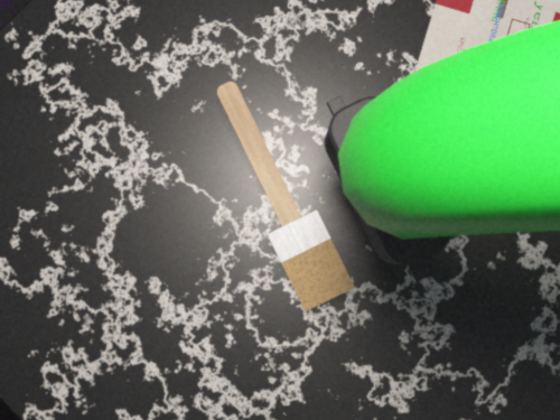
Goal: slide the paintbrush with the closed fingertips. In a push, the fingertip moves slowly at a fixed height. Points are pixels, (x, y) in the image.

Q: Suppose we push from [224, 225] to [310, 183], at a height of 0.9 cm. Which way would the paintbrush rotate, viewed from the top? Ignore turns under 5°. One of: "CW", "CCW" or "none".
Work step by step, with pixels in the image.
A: In the image, it goes mostly right.
The center of mass is at [288, 214].
The push's line passes above the center of mass.
Pushing right, above the center of mass, turns it clockwise.
Answer: CW
